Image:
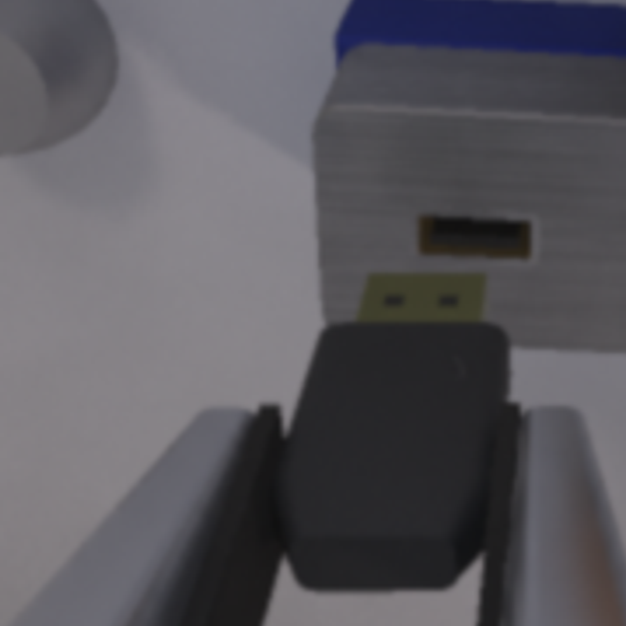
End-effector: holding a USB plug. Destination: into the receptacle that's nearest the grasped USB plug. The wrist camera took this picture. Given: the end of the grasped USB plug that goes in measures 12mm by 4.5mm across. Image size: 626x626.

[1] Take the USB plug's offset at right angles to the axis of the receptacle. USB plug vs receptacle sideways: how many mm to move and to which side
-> 3.7 mm, right
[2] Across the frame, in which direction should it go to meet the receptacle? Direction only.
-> right
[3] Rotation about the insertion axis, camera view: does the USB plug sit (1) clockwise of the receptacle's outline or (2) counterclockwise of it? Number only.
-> 2
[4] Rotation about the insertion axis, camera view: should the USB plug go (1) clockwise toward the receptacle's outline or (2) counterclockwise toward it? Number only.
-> 1
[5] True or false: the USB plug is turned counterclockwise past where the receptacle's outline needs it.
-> True
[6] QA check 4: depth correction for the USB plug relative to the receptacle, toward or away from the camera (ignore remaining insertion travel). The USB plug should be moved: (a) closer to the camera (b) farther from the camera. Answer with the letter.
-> a
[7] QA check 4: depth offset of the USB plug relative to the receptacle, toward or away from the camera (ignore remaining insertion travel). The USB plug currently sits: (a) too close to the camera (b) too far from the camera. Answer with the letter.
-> b
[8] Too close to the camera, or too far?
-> Too far.
